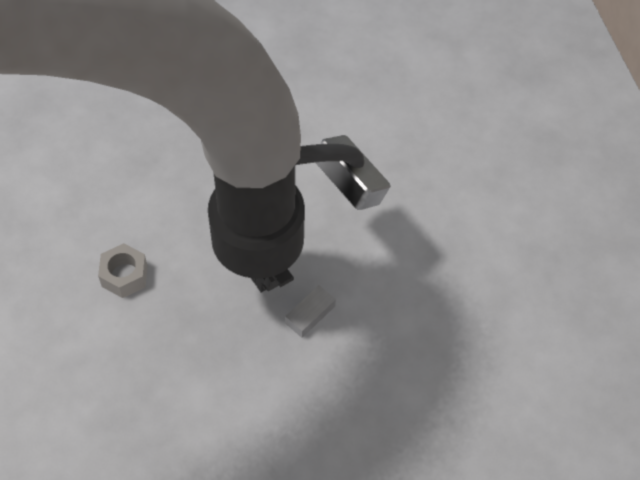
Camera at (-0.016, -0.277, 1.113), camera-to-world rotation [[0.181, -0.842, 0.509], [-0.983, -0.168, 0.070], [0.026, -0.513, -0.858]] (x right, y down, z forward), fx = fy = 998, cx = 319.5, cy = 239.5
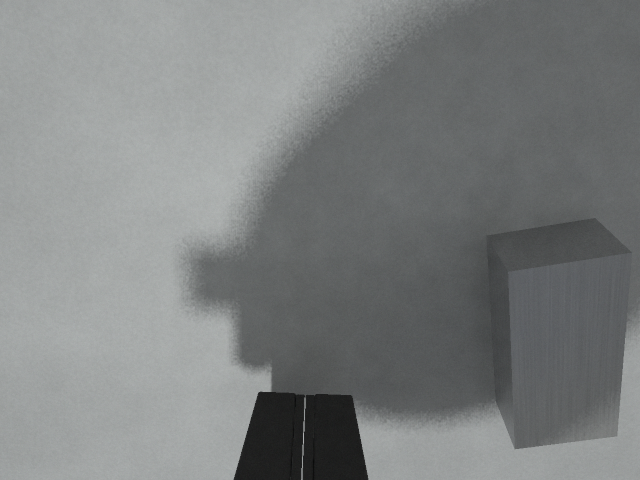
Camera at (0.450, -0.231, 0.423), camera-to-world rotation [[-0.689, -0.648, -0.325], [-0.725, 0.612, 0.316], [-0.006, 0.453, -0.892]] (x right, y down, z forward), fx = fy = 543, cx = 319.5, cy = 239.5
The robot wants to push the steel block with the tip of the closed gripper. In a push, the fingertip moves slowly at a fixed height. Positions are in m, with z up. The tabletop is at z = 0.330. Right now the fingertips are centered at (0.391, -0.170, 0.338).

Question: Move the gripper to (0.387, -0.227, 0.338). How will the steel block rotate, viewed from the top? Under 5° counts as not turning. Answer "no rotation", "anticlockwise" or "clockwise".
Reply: clockwise
